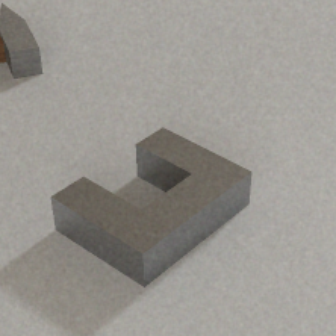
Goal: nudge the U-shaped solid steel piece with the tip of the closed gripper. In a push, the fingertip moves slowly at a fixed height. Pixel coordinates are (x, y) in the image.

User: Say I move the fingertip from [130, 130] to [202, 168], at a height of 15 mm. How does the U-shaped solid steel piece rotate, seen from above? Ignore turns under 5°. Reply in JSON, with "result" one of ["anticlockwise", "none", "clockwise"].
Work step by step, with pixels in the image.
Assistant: In the image, it goes mostly right.
The center of mass is at [161, 204]. Projected to the push's height, it's at [161, 198].
The push's line passes above the center of mass.
Pushing right, above the center of mass, turns it clockwise.
Answer: {"result": "clockwise"}
